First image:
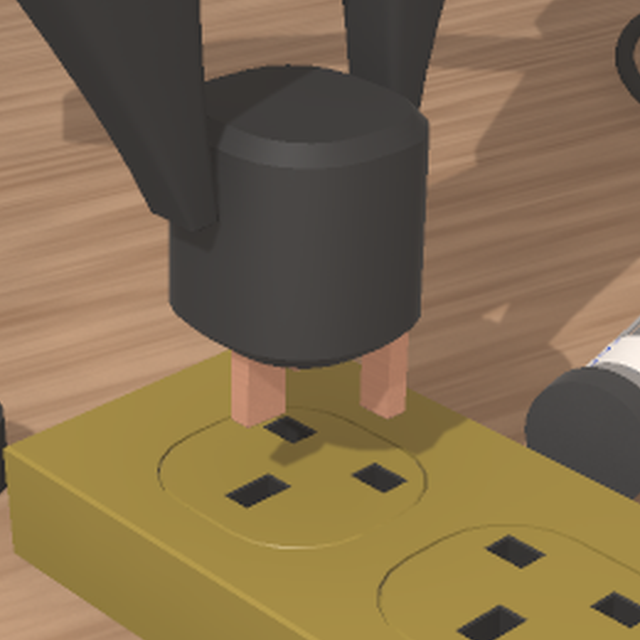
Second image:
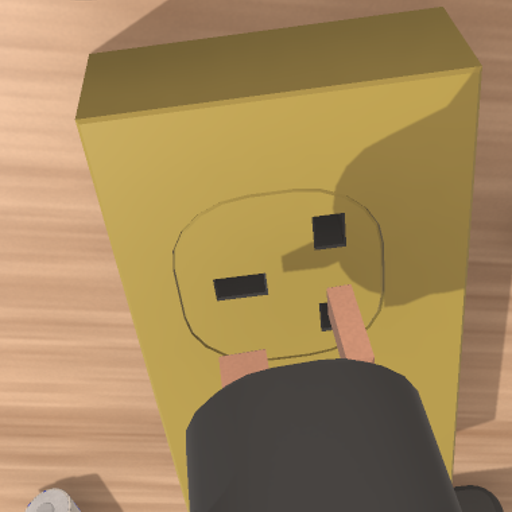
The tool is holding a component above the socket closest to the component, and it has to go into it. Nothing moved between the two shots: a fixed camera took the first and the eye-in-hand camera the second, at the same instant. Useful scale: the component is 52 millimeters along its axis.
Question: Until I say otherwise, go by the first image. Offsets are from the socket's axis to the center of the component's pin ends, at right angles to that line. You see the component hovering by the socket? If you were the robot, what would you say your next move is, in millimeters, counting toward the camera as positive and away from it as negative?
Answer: -1.6 mm

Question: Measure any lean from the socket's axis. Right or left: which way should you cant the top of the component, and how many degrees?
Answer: Left, 2 degrees

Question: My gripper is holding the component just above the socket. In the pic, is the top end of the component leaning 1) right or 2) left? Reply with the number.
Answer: 1

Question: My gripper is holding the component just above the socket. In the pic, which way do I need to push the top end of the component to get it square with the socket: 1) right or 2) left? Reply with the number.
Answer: 2

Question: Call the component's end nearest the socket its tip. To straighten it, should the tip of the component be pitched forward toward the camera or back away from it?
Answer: The tip should be pitched back away from the camera.

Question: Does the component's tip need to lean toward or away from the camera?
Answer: It needs to lean away from the camera.
